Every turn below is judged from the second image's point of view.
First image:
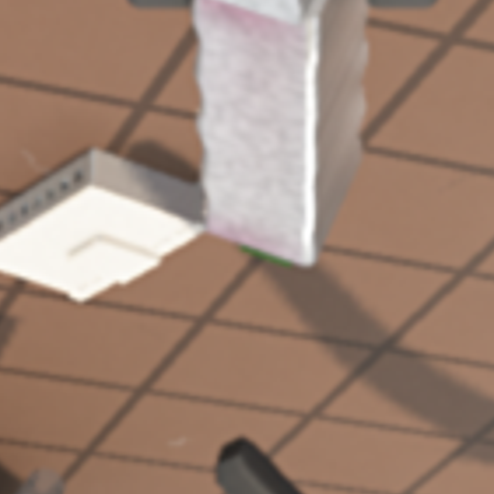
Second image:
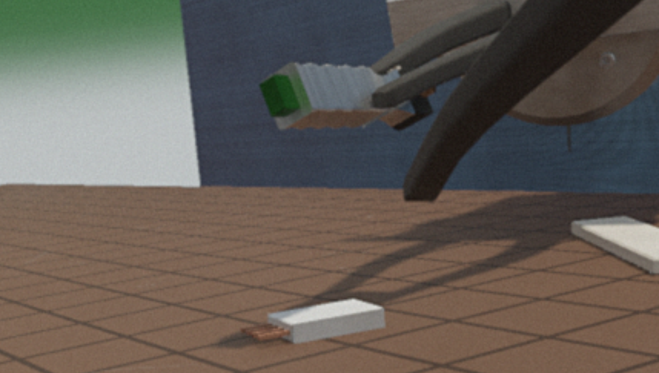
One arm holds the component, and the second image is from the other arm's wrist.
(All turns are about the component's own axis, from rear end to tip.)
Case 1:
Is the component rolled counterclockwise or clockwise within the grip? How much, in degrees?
21.8° counterclockwise
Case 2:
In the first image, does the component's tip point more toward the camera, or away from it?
Away
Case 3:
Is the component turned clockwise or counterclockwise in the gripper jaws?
Counterclockwise
